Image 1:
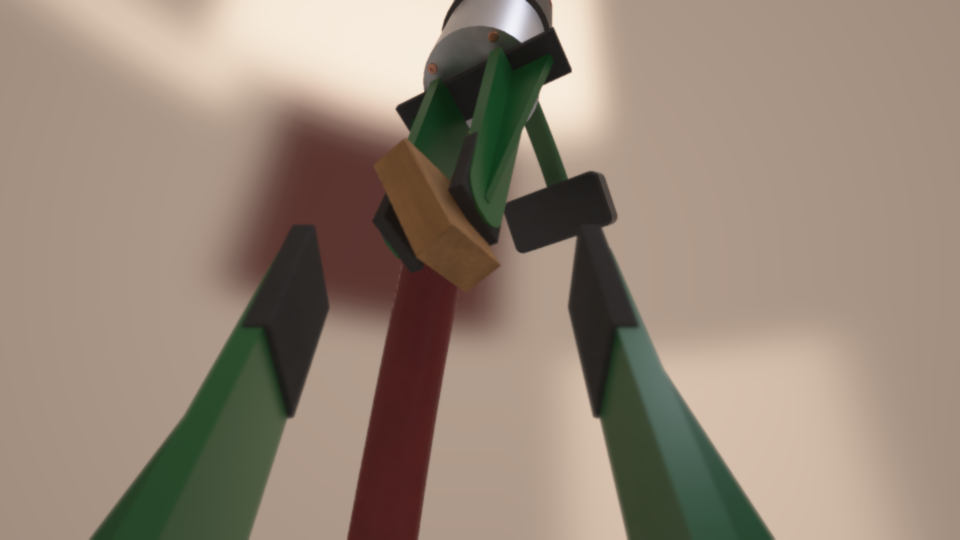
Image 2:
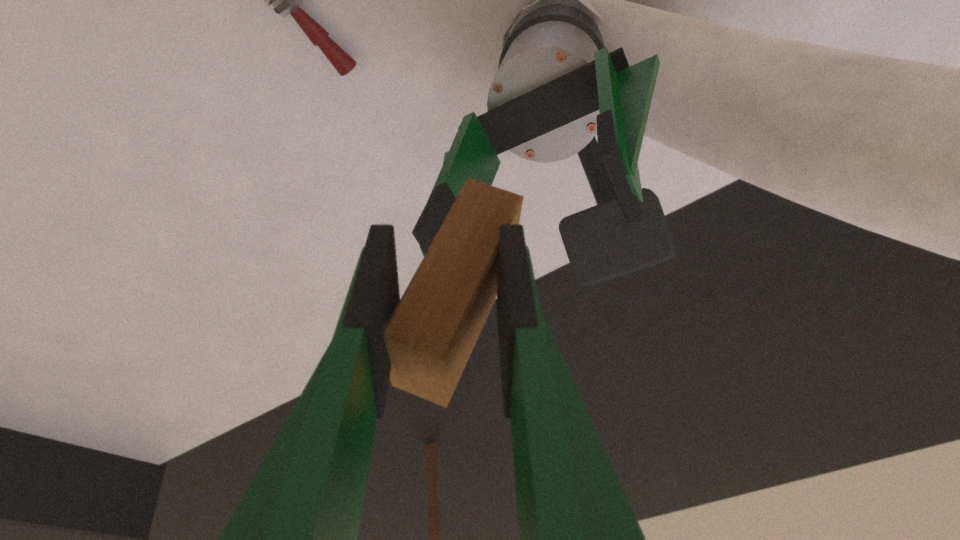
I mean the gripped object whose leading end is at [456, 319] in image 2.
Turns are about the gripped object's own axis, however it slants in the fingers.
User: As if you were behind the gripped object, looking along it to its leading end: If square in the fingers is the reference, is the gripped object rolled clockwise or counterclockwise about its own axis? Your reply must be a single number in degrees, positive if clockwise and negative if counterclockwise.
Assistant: 22.4
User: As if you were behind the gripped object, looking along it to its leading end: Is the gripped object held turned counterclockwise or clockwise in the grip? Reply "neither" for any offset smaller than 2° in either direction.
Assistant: Clockwise
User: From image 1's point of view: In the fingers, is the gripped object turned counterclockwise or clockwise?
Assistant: Counterclockwise
